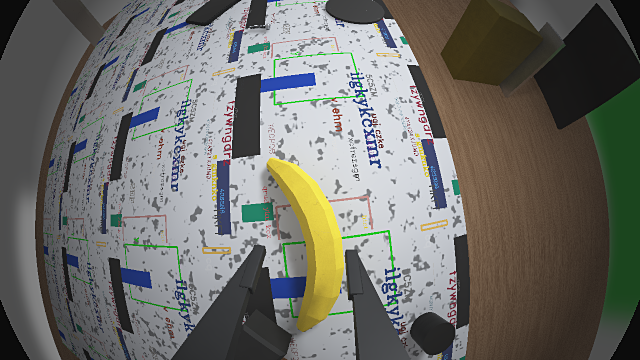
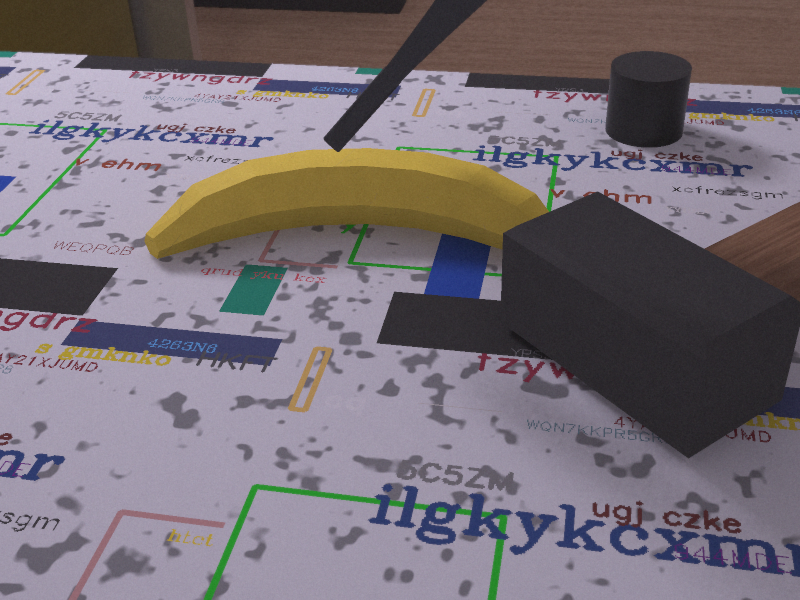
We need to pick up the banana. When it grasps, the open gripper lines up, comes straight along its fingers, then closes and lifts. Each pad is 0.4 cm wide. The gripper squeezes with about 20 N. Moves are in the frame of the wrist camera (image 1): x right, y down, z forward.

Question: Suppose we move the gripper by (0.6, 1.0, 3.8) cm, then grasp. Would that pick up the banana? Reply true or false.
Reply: true

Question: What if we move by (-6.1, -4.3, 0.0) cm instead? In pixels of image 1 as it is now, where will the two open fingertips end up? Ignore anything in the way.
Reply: (183, 181) and (246, 183)

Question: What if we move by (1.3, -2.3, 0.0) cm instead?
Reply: (284, 213) and (366, 216)

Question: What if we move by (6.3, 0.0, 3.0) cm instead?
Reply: (357, 237) and (416, 235)
